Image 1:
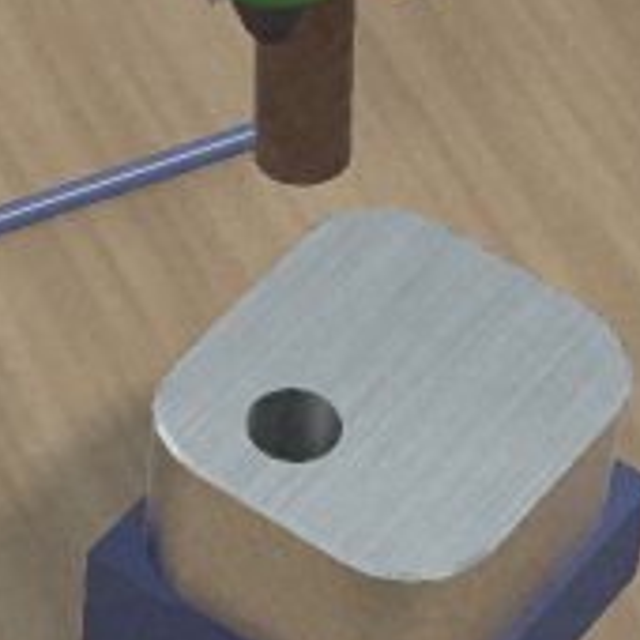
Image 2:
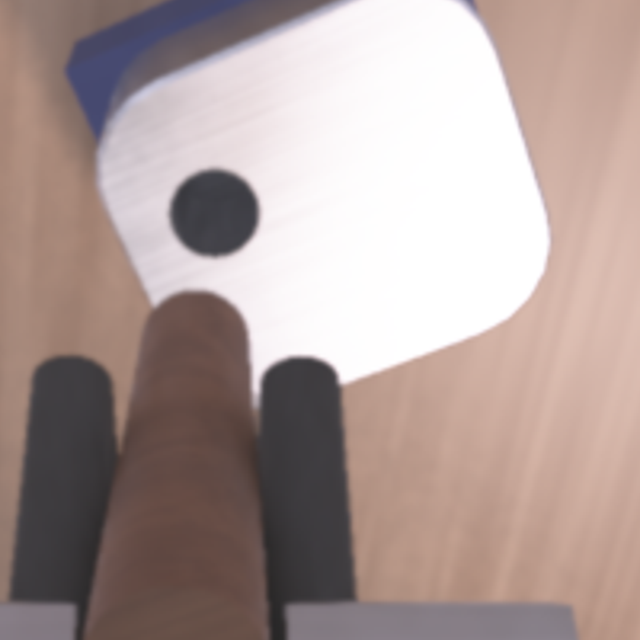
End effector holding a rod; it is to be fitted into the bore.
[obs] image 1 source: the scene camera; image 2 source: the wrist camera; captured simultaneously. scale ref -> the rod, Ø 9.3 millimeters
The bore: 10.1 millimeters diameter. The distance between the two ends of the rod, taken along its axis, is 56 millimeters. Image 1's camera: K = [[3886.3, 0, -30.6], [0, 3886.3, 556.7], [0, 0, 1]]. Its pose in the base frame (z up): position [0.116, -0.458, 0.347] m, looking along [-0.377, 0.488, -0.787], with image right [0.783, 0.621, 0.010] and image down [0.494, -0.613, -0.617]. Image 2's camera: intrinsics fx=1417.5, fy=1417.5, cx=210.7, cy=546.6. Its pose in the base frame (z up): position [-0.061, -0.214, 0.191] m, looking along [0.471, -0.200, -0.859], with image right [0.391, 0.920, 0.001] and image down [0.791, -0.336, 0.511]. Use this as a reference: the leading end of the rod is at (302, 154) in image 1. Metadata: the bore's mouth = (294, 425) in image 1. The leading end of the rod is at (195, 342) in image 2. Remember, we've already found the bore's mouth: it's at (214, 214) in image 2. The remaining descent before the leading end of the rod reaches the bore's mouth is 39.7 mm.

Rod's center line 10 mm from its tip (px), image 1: (303, 72)
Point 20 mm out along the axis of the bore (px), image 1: (309, 295)
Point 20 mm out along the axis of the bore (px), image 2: (215, 277)
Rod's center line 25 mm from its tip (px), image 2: (189, 446)
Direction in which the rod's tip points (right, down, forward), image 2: [0.01, -0.41, 0.91]
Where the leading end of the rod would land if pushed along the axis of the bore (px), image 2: (199, 201)
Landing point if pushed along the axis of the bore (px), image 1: (272, 421)
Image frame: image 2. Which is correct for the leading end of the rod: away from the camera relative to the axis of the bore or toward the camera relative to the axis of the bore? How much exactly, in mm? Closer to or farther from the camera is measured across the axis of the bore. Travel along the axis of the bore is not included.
1.4 mm toward
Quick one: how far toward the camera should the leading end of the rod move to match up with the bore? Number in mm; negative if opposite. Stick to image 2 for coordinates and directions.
-1.4
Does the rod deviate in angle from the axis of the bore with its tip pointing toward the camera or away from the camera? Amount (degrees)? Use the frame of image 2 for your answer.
6° away
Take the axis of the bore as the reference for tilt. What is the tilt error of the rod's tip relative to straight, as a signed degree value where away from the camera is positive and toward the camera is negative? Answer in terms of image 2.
+6°
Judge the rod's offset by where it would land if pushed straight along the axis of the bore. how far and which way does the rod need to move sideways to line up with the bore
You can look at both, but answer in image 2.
1.7 mm right
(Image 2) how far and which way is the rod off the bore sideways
1.7 mm left
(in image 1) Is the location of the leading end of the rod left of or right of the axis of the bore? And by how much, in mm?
2.2 mm left
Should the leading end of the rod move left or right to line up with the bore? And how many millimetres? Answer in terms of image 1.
2.2 mm right
